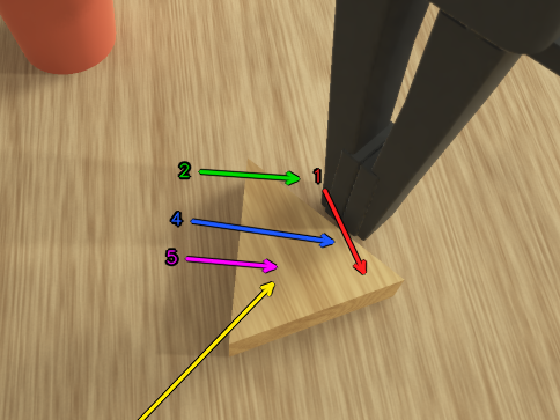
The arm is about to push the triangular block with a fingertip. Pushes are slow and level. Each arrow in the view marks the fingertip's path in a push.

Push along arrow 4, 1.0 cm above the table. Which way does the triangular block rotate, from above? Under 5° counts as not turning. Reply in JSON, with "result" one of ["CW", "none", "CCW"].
{"result": "CW"}
